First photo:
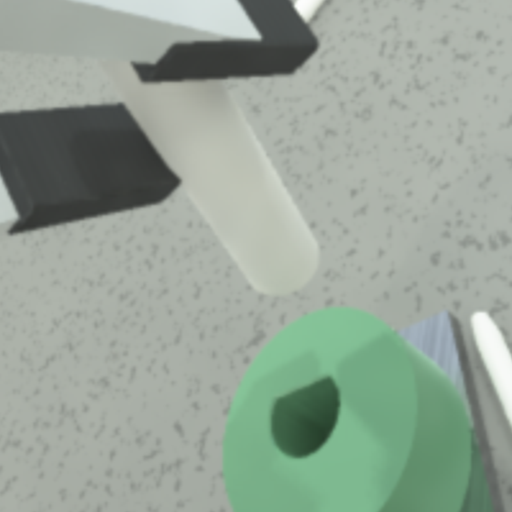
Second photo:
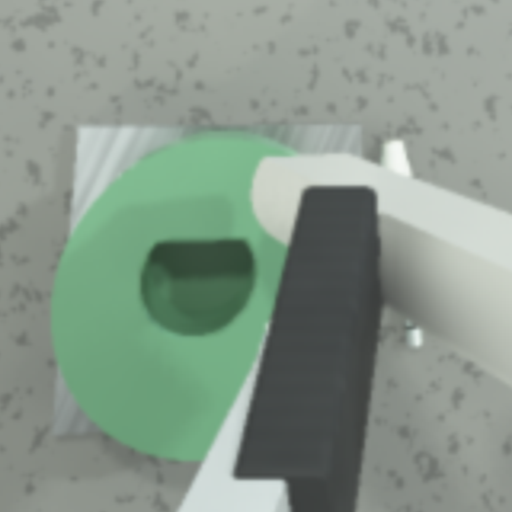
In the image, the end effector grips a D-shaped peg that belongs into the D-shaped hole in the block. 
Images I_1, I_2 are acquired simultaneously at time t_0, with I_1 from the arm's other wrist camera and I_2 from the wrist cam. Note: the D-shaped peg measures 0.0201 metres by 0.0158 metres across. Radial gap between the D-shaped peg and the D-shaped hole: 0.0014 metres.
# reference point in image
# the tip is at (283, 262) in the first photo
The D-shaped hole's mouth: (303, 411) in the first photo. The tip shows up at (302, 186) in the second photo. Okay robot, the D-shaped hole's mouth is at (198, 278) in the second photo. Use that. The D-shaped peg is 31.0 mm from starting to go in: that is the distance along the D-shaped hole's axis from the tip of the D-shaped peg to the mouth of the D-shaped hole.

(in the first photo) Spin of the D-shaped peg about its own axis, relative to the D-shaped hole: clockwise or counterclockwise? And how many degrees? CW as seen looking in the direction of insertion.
0 degrees
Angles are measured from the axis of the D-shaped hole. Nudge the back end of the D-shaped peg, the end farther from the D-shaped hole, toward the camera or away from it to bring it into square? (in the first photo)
Away from it
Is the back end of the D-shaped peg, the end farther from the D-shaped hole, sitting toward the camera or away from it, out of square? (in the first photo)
Toward the camera
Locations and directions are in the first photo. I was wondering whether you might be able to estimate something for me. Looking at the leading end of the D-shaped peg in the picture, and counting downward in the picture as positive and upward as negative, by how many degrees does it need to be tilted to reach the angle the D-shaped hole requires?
-11°
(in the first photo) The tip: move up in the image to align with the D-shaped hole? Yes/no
No
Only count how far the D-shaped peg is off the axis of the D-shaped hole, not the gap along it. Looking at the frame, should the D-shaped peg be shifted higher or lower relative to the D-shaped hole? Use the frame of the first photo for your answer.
Lower
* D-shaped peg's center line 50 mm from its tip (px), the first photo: (209, 146)
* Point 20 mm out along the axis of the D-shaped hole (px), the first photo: (256, 380)
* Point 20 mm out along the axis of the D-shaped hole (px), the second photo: (194, 298)
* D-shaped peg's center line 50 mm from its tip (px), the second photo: (424, 244)
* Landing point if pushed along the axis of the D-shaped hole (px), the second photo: (295, 170)
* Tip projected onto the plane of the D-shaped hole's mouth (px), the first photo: (351, 315)
